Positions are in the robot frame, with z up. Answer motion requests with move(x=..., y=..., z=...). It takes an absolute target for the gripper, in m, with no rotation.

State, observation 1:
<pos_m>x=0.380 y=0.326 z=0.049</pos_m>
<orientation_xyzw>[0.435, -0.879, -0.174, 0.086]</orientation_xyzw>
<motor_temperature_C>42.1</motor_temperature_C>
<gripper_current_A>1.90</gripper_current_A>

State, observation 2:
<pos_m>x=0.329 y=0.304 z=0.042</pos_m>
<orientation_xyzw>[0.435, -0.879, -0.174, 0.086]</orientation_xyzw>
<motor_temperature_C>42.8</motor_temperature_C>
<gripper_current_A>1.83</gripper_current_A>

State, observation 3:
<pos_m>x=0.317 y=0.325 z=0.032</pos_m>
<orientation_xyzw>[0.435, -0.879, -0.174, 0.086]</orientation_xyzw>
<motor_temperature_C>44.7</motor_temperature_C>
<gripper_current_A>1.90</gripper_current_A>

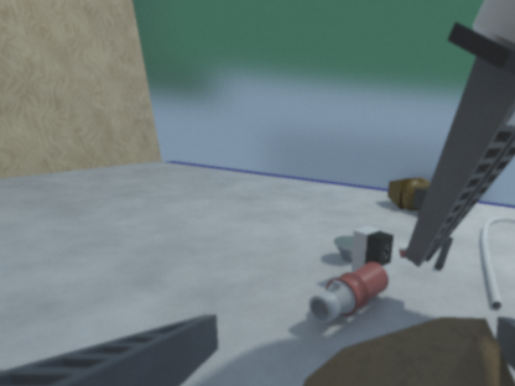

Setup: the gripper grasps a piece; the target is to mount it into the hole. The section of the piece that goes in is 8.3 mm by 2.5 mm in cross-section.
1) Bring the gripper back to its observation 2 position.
move(x=0.329, y=0.304, z=0.042)
